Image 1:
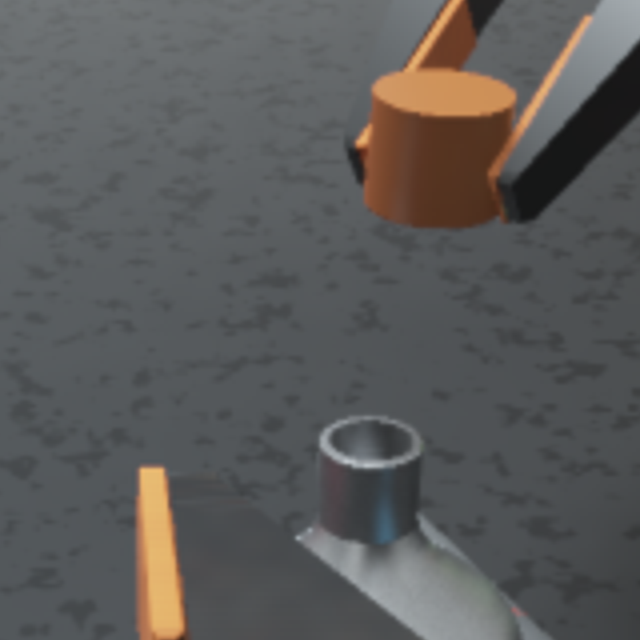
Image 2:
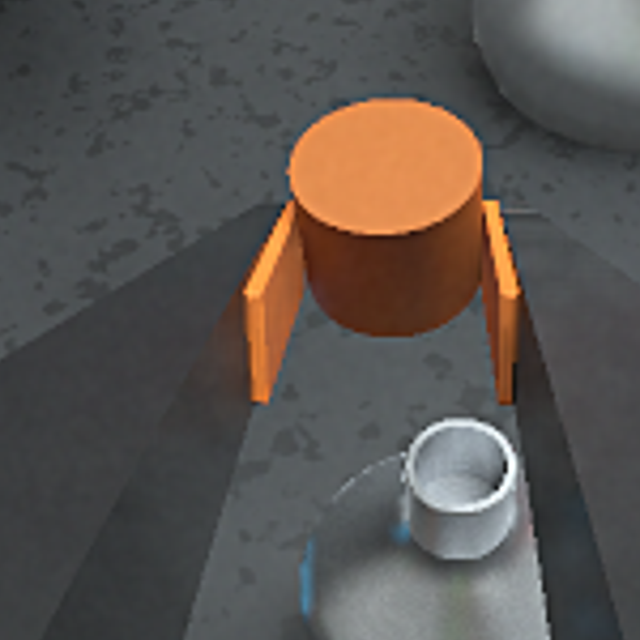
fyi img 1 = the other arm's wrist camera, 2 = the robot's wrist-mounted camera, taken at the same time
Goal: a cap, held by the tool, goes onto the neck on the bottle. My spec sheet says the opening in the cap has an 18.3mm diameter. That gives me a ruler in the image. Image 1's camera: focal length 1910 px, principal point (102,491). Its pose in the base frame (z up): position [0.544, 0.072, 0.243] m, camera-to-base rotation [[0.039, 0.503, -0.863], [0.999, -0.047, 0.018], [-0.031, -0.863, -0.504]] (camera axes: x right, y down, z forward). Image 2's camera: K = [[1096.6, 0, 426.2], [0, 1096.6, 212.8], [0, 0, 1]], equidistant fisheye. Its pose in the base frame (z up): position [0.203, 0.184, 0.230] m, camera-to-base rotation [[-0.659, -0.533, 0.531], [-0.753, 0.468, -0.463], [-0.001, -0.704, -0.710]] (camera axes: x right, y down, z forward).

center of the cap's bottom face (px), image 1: (432,204)
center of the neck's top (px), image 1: (371,440)
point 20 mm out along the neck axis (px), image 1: (376,332)
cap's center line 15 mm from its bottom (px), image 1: (442,109)
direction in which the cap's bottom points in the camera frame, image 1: [-0.01, 0.86, 0.51]
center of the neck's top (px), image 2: (460,464)
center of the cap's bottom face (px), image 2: (395,269)
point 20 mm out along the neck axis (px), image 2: (464,387)
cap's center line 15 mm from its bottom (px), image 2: (386,180)
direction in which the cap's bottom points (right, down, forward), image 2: [0.04, 0.69, 0.72]
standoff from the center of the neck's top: 0.0441 m
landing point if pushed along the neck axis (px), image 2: (402,464)
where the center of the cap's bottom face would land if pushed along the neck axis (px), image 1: (417,455)
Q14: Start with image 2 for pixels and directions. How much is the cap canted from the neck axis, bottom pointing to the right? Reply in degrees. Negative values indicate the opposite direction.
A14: 2
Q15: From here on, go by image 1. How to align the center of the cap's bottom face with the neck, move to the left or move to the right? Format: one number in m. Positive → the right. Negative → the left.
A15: -0.0077
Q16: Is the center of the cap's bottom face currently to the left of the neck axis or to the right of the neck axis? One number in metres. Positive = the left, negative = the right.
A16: -0.0077
